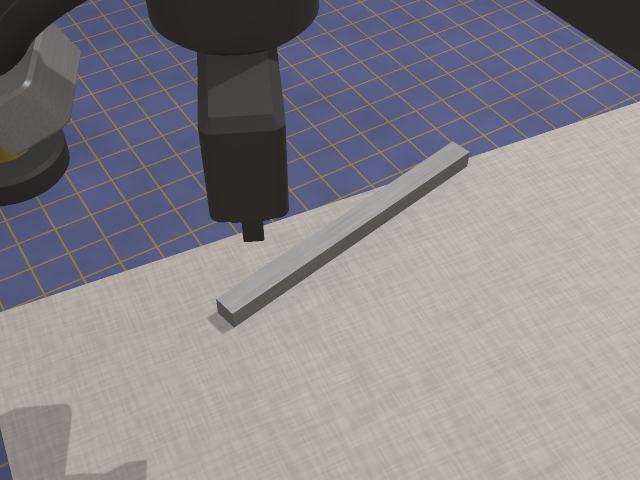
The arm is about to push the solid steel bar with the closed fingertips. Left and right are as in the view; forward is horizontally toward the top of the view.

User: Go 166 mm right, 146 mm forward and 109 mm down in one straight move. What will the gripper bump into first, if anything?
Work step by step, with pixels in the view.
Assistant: Path of the gripper's tip: (253, 232) to (512, 190)
Height above the table: 129 mm to 20 mm
Nothing is in the way.
Answer: Nothing
